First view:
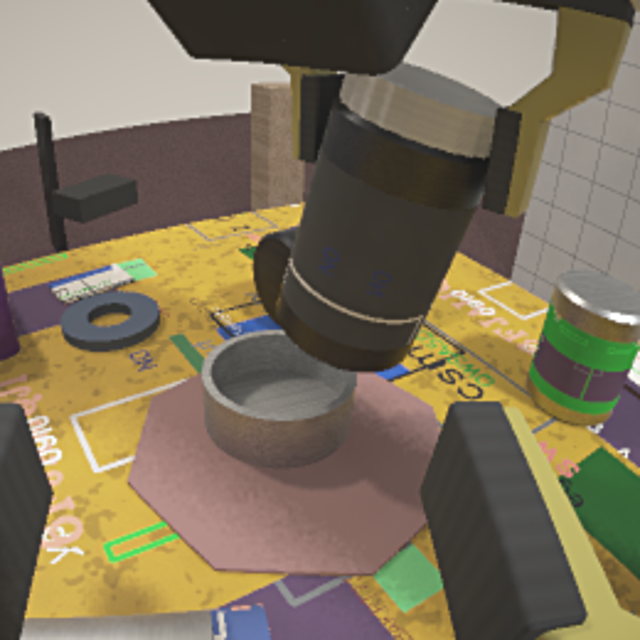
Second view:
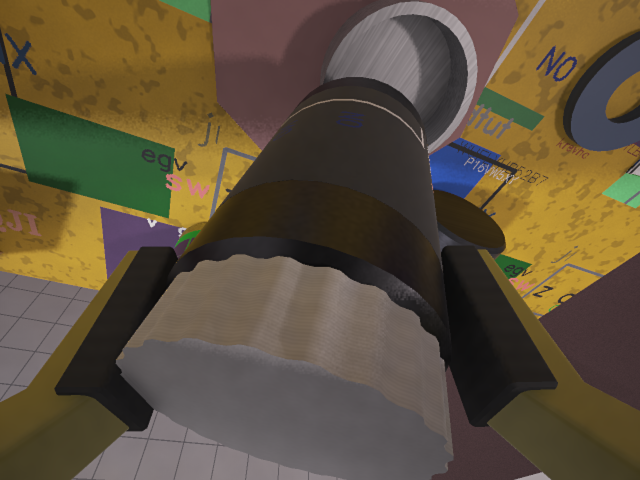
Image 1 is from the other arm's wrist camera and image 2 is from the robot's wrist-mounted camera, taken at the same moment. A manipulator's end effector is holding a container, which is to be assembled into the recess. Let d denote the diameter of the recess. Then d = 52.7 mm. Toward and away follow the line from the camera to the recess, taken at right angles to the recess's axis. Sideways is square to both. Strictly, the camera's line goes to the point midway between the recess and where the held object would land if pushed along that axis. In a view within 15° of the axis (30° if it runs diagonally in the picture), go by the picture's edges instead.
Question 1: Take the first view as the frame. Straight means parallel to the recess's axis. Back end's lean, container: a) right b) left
a

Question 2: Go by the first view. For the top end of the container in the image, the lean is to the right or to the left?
right

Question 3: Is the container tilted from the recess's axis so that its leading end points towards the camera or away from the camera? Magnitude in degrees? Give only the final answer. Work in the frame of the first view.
7 degrees away

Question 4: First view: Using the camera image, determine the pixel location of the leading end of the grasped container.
(343,327)

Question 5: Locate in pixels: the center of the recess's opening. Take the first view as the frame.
(279,370)

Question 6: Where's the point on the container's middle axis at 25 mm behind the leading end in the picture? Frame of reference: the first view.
(364,270)

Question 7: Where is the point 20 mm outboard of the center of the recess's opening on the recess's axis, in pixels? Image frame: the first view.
(281,325)

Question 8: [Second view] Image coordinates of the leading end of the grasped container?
(353,151)

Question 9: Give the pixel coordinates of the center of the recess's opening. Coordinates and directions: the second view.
(397,98)

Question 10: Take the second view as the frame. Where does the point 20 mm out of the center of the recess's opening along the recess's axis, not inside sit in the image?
(410,116)

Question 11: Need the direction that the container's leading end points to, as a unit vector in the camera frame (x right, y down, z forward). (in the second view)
[0.22, -0.66, 0.72]

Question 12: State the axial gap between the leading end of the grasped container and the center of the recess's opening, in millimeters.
20.9

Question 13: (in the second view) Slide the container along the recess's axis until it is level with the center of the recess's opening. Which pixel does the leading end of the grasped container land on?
(347,129)

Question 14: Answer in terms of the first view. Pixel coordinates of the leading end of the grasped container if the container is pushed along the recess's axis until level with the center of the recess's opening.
(337,374)

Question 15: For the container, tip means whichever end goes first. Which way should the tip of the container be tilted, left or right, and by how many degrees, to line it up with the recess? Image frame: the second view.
Left, 12 degrees

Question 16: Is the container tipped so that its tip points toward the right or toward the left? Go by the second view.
Its tip points toward the right.
